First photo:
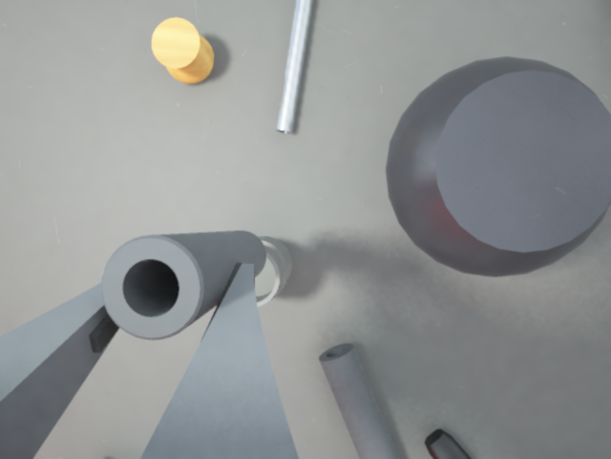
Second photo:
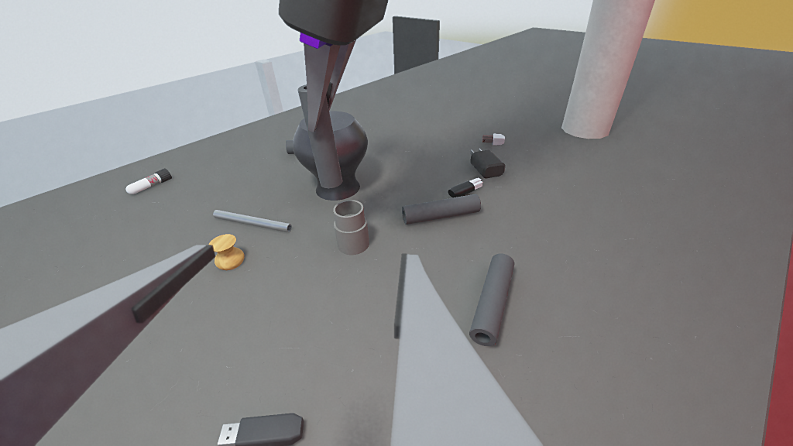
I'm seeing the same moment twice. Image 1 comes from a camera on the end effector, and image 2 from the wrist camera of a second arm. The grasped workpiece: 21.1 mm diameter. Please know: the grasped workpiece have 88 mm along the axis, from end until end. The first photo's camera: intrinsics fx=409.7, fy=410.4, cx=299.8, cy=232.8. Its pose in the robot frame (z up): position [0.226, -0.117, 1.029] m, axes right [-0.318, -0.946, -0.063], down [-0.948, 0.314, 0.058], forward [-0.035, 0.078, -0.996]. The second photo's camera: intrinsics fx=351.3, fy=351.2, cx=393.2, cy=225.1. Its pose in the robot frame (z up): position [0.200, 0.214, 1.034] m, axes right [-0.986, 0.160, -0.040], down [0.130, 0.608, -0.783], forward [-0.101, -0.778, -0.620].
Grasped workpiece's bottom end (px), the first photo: x=241, y=256
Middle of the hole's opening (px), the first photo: x=249, y=277
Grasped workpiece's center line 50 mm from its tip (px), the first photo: x=205, y=268
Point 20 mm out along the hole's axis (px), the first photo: x=240, y=284
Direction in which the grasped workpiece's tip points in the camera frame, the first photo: [0.06, -0.02, 1.00]
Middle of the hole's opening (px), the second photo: x=348, y=208
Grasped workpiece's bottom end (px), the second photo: x=331, y=182
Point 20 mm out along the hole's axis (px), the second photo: x=345, y=191
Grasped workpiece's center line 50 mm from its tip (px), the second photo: x=320, y=132
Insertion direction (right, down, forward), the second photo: [0.04, 0.78, 0.62]
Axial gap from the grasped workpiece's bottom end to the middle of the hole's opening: 27.8 mm
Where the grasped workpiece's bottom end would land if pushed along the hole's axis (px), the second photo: x=335, y=206
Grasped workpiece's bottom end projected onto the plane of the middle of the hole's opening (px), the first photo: x=253, y=249
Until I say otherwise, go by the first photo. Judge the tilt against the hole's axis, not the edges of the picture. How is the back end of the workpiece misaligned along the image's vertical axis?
Tilted up
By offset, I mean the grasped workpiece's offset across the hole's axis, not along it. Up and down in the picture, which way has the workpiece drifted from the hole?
Up
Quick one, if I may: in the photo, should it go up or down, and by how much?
Down, 13.5 mm
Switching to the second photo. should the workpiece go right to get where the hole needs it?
yes
